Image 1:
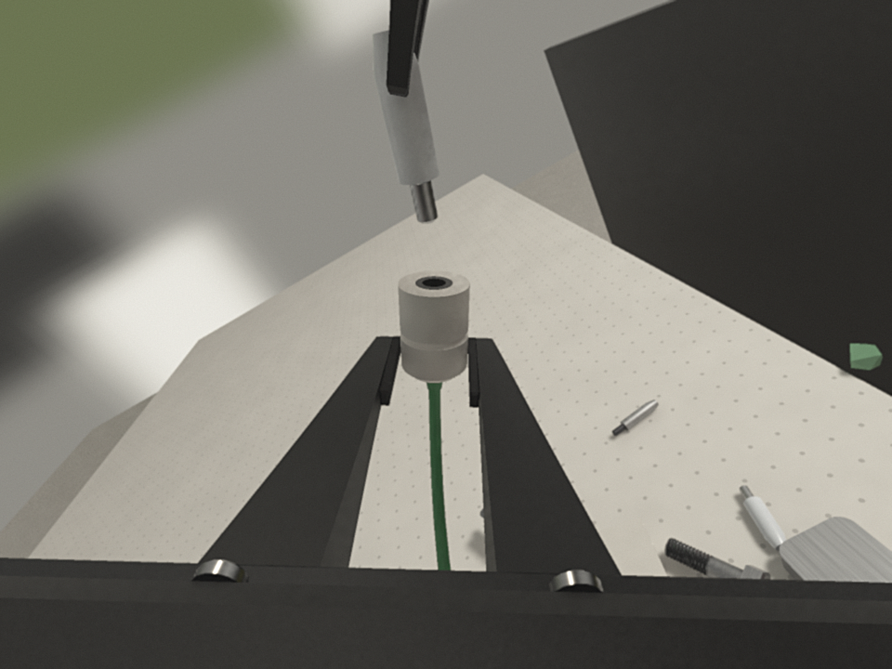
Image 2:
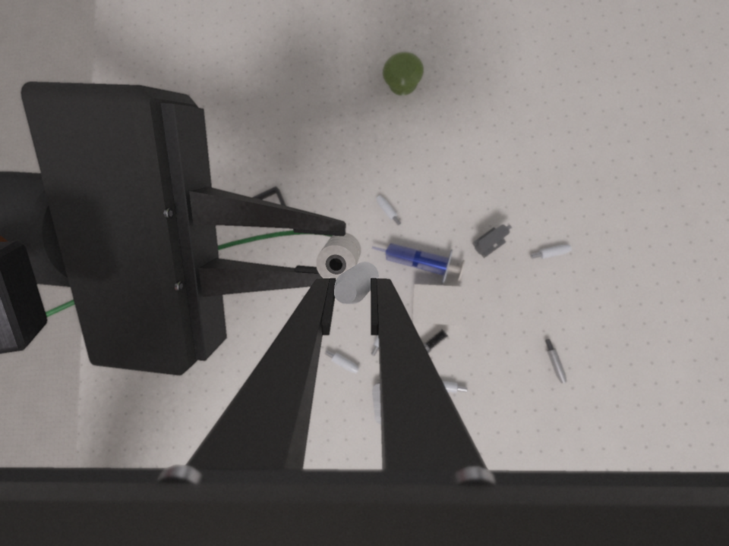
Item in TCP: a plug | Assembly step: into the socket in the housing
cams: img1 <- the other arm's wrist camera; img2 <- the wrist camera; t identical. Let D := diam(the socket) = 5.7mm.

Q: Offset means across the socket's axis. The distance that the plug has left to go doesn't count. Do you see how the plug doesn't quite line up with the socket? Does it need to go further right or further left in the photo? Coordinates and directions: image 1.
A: It needs to go further right.
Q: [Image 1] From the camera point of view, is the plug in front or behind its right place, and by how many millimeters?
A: Behind, 16 mm
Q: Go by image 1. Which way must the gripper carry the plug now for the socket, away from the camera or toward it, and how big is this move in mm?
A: Toward the camera, 16 mm.
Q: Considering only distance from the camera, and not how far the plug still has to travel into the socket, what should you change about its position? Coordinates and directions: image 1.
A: Move it closer to the camera
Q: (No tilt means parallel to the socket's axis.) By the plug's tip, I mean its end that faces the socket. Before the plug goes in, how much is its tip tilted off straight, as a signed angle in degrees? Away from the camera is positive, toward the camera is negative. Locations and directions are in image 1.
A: +6°
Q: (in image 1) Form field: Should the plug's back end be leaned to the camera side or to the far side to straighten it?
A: The back end should be leaned 6° to the far side.
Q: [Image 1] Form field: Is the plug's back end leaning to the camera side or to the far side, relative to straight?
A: The back end leans 6° to the camera side.
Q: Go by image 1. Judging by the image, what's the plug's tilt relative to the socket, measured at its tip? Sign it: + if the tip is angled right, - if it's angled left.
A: 11°
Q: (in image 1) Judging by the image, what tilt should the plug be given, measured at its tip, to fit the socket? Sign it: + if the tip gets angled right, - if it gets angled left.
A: -11°
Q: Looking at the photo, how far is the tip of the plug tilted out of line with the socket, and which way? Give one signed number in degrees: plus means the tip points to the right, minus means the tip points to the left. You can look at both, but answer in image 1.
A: 11°
